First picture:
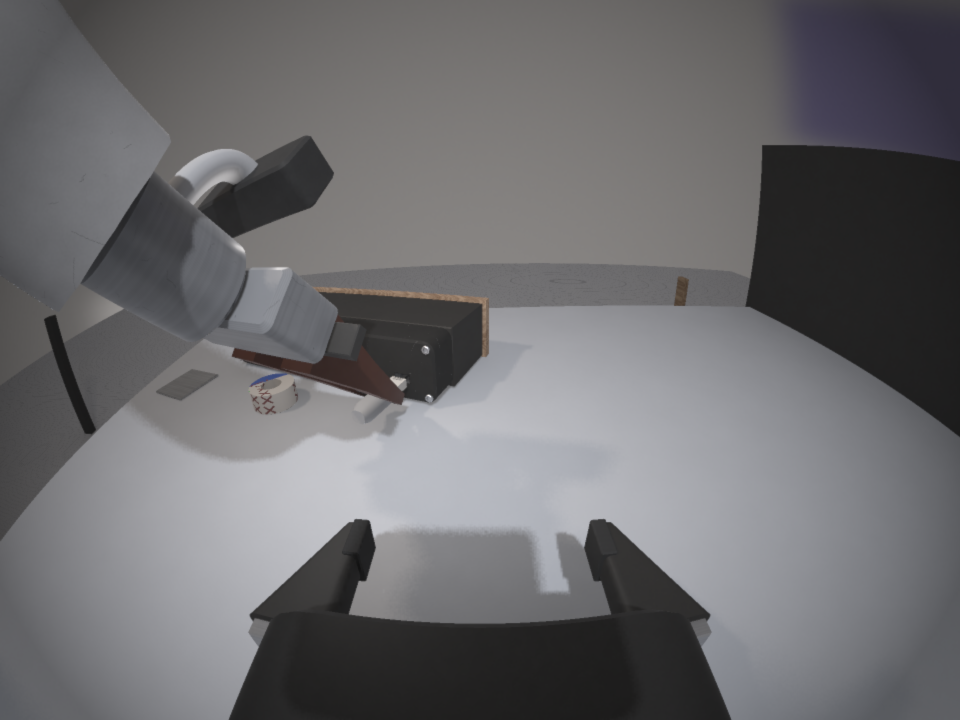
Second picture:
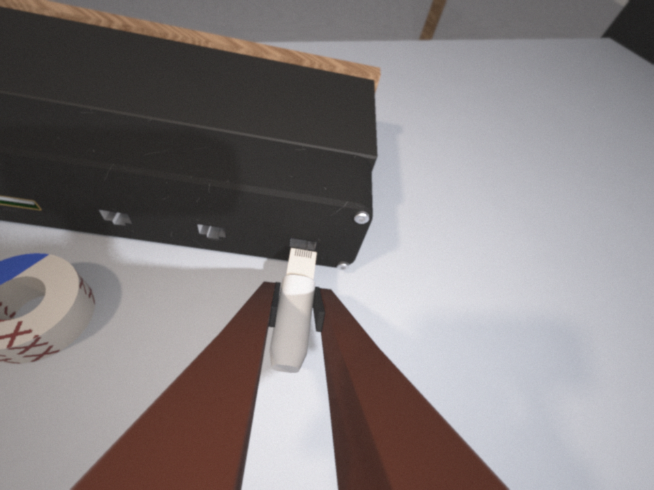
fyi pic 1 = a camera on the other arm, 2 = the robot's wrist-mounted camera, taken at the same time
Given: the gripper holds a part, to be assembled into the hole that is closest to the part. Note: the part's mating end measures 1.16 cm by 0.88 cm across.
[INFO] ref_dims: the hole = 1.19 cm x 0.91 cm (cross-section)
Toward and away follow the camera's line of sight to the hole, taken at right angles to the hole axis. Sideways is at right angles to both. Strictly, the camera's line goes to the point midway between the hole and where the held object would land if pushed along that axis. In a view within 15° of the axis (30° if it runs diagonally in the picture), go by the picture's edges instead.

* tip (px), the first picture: (399, 381)
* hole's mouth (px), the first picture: (402, 378)
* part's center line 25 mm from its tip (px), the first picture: (380, 397)
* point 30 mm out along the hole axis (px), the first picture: (380, 396)
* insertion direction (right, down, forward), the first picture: [0.34, -0.39, 0.86]
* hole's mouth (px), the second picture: (303, 244)
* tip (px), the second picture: (303, 253)
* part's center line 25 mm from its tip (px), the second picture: (295, 303)
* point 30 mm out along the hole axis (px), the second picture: (295, 302)
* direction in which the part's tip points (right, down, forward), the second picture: [0.08, -0.81, 0.58]
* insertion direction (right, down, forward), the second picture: [0.06, -0.81, 0.59]
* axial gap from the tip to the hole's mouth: 5 mm
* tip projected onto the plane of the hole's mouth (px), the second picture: (304, 244)
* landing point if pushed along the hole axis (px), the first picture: (403, 378)
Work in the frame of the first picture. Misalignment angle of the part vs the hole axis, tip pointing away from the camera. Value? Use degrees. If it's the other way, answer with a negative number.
-1
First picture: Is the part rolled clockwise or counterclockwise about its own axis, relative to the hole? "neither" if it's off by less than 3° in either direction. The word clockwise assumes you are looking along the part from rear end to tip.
neither
